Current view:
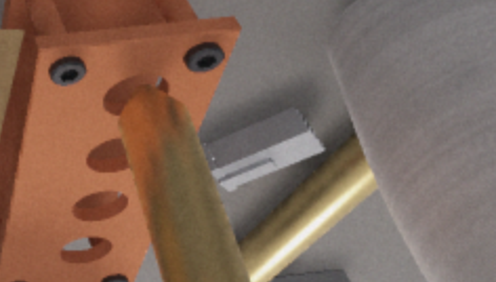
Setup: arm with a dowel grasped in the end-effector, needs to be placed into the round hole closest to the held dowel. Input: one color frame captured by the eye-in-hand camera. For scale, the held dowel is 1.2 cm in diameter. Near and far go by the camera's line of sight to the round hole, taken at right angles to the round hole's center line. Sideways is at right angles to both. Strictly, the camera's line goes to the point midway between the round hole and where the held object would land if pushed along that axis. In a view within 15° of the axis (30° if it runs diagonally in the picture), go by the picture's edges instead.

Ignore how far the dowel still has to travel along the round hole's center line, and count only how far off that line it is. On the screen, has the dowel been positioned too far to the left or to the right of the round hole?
It has been positioned too far to the right.

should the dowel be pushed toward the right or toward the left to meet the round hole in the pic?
toward the left

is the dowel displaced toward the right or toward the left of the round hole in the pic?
toward the right

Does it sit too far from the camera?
No.

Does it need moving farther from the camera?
Yes.

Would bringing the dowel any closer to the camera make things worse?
Yes

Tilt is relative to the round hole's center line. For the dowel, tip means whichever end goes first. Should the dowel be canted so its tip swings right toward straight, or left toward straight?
Left

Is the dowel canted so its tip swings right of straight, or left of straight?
Right

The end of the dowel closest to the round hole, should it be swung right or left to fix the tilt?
It should be swung left.
